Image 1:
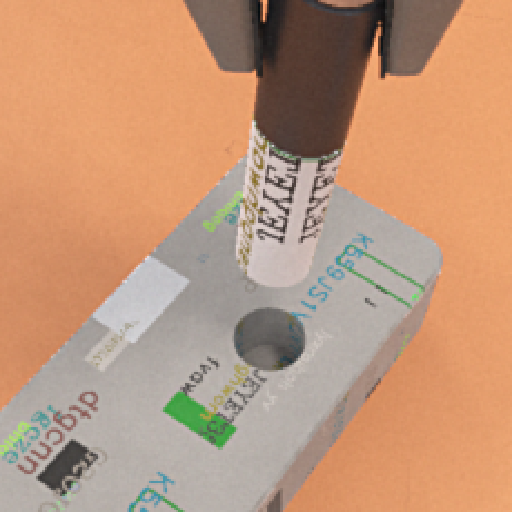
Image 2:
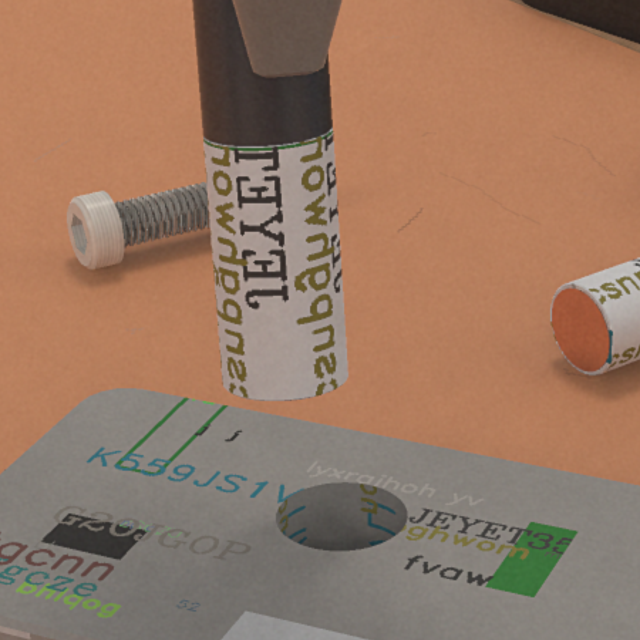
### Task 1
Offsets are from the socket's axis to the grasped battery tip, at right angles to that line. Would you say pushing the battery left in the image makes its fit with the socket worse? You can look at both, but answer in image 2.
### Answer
Yes

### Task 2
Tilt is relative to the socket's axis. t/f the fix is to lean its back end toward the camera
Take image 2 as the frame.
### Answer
true

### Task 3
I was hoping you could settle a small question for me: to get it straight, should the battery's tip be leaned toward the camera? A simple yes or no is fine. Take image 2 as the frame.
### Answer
No

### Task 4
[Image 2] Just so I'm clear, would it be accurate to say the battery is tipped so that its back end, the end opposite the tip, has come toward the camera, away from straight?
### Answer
No
